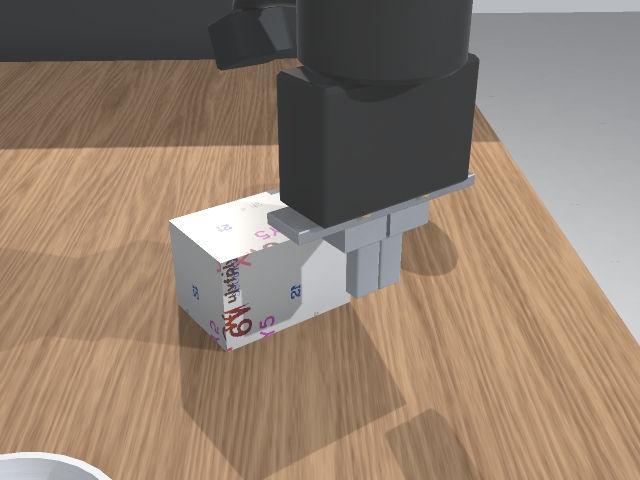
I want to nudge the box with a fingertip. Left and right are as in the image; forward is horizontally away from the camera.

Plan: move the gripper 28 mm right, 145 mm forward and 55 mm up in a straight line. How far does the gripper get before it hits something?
All the way
